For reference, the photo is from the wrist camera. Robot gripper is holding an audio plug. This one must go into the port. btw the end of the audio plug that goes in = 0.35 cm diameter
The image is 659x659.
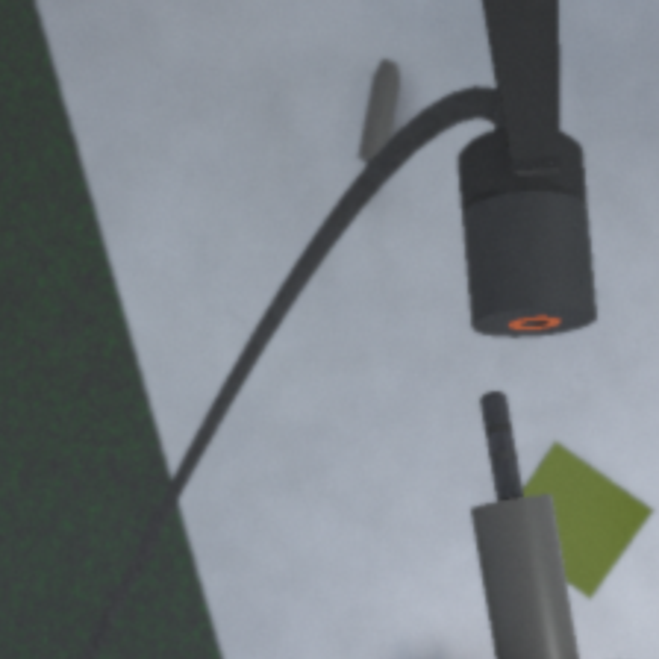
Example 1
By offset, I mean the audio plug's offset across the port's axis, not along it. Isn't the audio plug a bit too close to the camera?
Yes

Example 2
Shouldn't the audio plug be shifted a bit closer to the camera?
No

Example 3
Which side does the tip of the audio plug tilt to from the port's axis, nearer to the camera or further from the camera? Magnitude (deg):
Further, 2.8 deg

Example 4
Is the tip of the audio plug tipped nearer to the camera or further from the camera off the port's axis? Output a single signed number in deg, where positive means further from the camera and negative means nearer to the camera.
2.8

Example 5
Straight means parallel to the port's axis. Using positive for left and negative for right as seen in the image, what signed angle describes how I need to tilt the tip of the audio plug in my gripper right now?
-4.7°

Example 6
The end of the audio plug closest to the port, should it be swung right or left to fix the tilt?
It should be swung right.
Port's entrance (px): (534, 323)
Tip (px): (492, 393)
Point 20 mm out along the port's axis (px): (547, 465)
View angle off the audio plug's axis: 78.4 deg
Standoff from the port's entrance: 11 mm
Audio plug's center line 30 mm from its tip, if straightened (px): (513, 629)
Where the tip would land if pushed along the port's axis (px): (484, 307)
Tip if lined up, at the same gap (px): (541, 401)
